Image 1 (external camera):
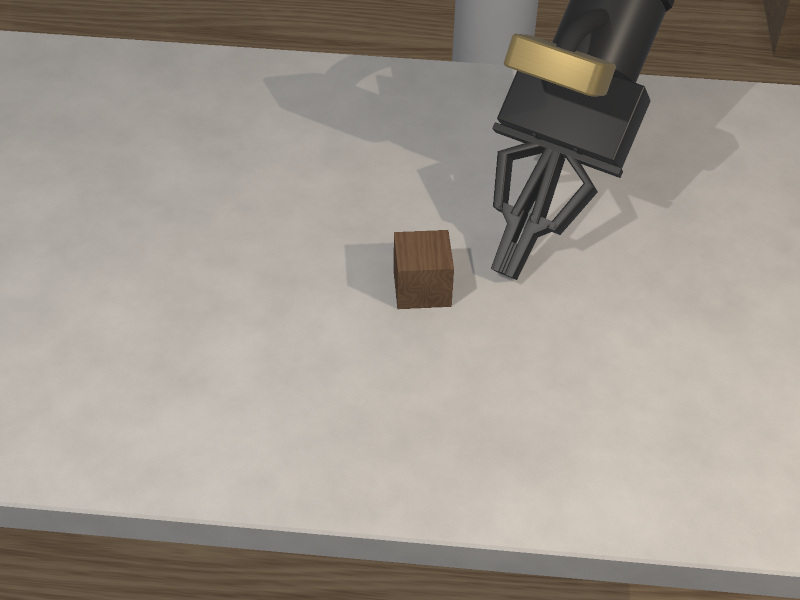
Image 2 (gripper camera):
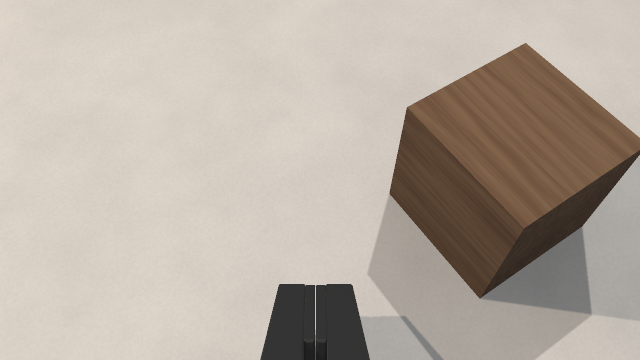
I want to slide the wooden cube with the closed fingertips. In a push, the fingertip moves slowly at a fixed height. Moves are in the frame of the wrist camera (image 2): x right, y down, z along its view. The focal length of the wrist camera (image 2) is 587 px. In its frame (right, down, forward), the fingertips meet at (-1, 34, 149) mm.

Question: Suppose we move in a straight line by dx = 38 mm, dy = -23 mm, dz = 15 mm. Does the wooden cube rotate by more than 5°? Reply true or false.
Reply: false

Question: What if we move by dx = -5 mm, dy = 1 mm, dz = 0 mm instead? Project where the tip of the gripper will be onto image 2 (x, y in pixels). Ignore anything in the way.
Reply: (295, 315)

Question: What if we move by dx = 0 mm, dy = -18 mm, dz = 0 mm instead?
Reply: (315, 241)

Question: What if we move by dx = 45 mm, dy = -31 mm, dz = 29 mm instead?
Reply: (463, 190)
